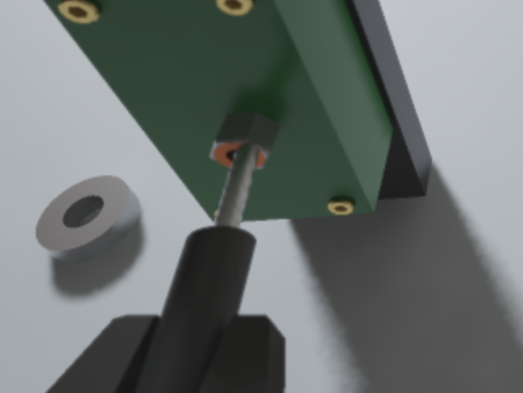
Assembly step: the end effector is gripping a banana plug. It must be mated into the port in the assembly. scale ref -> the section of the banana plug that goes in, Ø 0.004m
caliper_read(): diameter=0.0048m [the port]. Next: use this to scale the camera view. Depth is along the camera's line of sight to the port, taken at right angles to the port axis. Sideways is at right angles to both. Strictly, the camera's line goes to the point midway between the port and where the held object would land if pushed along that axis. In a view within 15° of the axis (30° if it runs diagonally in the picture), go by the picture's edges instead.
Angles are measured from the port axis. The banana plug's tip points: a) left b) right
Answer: a

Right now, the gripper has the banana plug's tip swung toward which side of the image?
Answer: Left

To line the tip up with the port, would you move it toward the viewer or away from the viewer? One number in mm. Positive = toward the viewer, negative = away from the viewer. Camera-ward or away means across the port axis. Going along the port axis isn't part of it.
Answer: -4

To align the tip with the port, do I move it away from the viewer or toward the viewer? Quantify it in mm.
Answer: Away, 4 mm
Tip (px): (248, 148)
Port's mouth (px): (239, 156)
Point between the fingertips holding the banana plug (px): (204, 322)
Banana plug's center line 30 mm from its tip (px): (199, 317)
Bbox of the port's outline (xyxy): [225, 149, 253, 163]
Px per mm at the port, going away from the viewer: 3.0
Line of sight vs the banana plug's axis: 56°
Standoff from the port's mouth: 0 mm
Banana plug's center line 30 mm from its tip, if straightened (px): (179, 318)
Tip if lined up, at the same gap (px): (238, 157)
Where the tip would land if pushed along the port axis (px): (249, 146)
